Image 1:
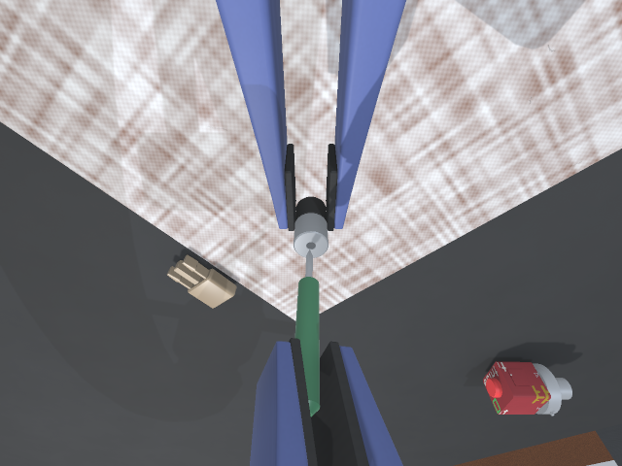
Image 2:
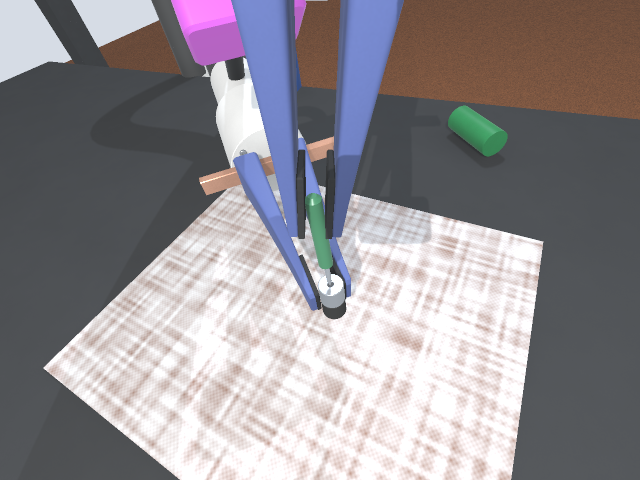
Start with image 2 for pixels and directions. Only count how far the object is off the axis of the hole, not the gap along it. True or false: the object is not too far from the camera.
True
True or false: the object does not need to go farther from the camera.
False
